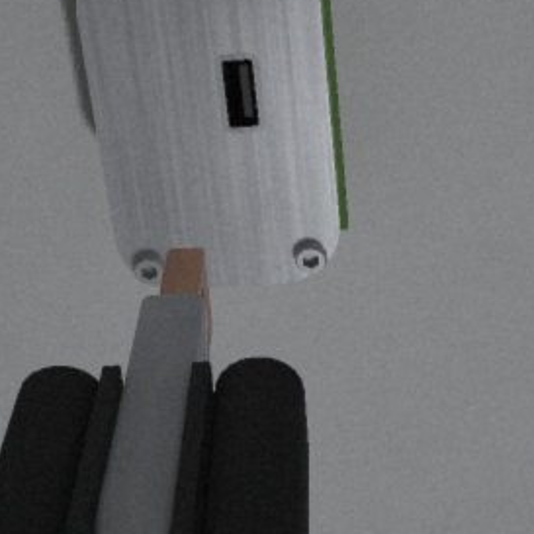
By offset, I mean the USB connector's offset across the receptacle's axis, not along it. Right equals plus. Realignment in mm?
3.3 mm
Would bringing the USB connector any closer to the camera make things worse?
Yes
